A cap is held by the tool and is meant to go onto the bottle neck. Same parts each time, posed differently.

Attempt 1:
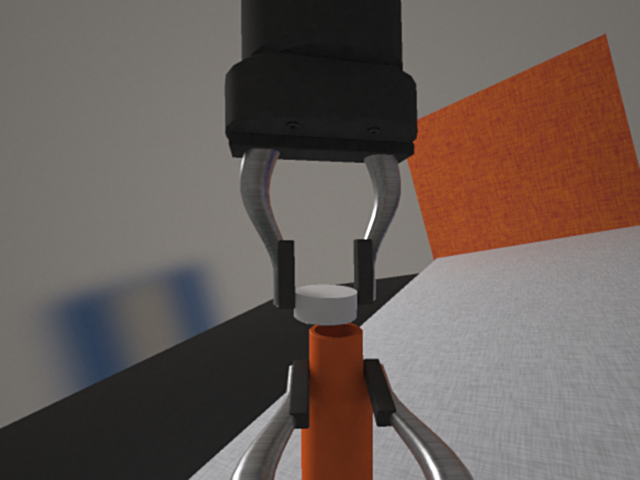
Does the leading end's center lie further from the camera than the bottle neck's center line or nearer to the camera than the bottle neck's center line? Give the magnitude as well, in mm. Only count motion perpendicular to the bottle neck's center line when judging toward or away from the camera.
1.9 mm further
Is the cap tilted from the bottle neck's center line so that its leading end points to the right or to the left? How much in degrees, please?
1° left
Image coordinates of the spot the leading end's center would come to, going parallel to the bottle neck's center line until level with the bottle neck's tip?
(325, 328)
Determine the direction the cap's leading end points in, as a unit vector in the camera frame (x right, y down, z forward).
[-0.01, 1.00, 0.04]

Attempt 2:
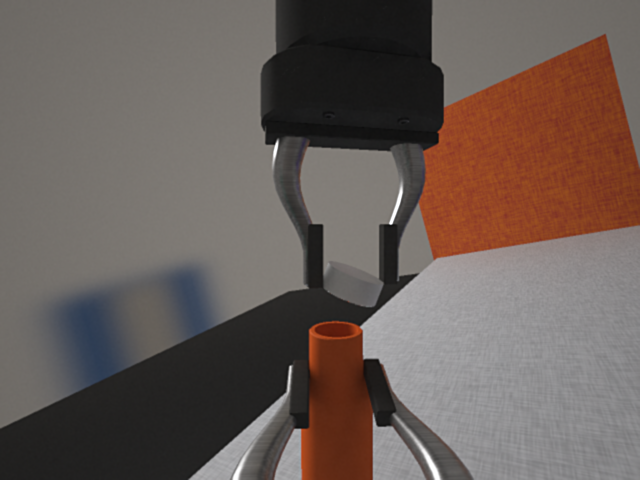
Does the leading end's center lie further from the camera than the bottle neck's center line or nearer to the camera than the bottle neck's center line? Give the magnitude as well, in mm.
13.6 mm further
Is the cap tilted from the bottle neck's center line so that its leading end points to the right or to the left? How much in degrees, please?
21° left
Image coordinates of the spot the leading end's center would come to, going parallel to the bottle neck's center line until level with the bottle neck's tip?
(347, 320)
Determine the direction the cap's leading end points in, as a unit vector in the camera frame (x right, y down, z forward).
[-0.35, 0.93, 0.10]

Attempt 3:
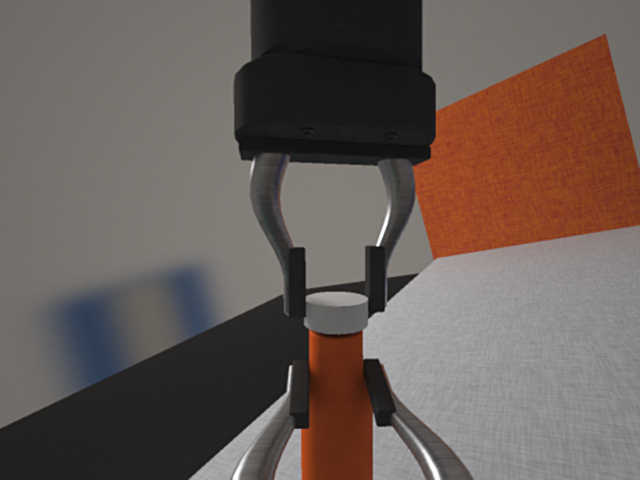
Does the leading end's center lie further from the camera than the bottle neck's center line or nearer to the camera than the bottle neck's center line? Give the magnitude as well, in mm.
0.0 mm
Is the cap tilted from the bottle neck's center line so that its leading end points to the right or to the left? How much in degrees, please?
0°
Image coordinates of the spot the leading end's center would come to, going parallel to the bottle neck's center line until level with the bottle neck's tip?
(336, 329)
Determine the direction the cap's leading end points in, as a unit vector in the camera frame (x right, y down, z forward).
[0.01, 1.00, 0.03]

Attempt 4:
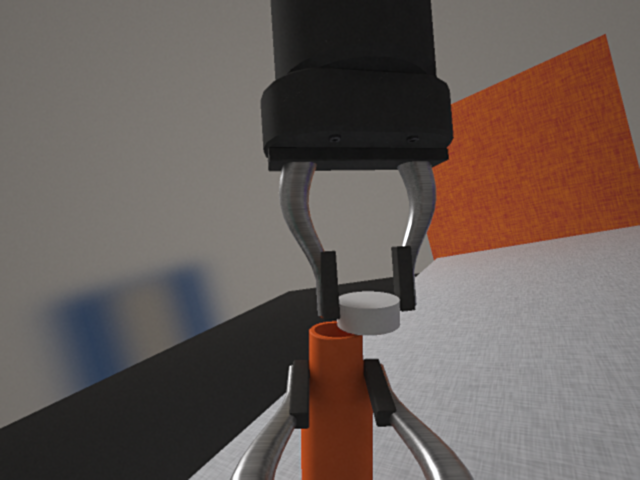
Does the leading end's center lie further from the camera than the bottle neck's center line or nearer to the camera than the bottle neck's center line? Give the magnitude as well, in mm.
4.4 mm further
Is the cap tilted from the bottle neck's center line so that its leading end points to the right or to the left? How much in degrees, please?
2° right
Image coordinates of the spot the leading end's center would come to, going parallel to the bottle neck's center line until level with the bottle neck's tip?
(368, 327)
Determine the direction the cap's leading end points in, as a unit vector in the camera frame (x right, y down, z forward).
[0.05, 1.00, 0.07]

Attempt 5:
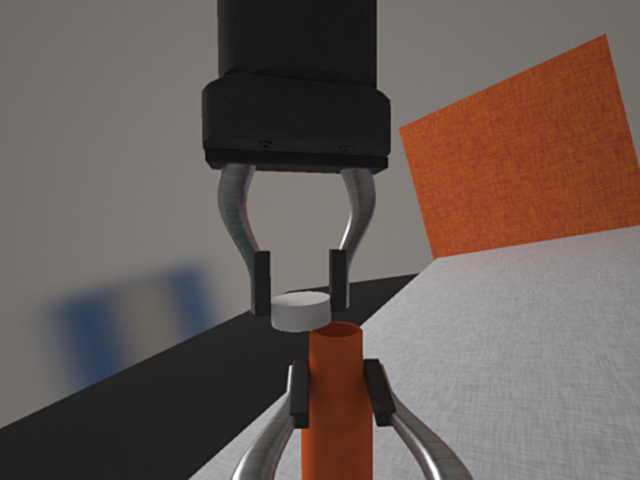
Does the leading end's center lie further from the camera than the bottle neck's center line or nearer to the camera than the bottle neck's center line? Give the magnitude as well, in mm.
9.8 mm further
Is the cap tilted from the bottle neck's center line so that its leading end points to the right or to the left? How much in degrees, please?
3° right
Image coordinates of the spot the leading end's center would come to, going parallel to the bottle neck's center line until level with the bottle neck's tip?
(301, 323)
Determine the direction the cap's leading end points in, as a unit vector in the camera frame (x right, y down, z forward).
[0.06, 1.00, 0.04]

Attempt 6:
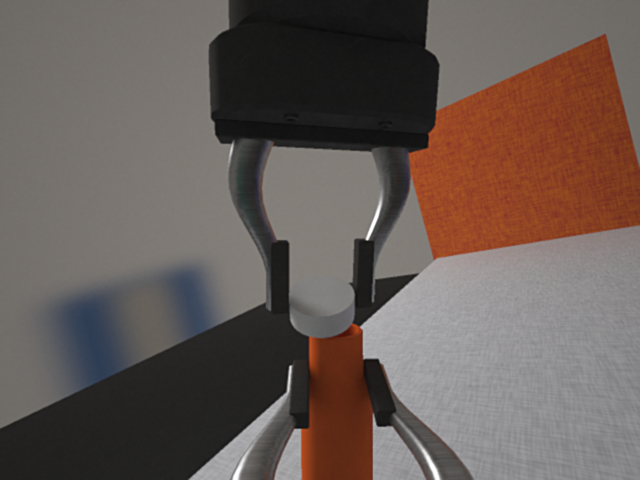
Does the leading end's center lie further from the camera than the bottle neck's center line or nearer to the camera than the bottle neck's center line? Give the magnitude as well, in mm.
1.2 mm nearer
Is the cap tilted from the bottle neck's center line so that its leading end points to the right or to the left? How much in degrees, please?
2° right
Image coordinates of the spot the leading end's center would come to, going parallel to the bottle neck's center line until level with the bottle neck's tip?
(322, 330)
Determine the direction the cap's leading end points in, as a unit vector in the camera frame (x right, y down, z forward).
[0.05, 0.89, 0.46]

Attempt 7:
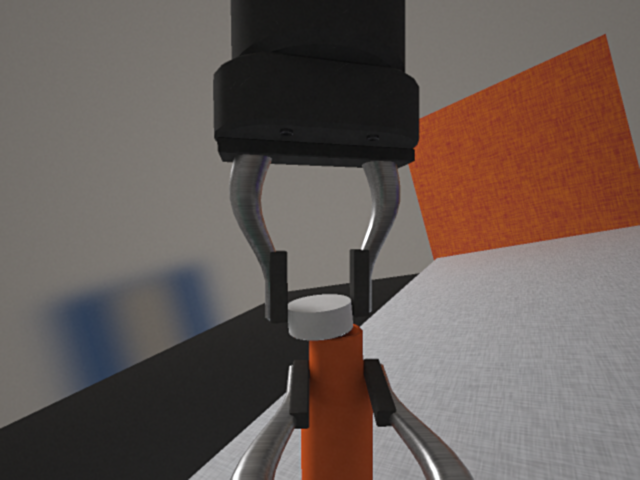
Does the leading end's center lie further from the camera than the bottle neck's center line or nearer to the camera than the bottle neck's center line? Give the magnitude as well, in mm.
2.3 mm nearer
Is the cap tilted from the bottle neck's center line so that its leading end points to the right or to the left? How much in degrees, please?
5° right
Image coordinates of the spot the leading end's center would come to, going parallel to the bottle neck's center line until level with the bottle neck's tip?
(321, 331)
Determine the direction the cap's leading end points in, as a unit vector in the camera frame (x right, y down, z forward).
[0.10, 0.99, 0.05]

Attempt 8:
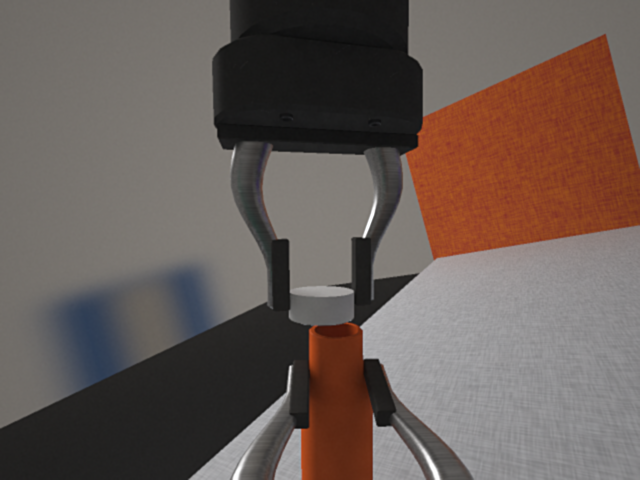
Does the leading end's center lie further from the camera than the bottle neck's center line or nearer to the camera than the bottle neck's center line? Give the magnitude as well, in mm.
2.7 mm nearer
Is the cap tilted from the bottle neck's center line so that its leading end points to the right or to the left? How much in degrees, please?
0°
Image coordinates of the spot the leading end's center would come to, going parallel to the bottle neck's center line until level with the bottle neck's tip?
(321, 331)
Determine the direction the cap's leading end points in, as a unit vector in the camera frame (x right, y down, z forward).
[0.00, 1.00, -0.01]
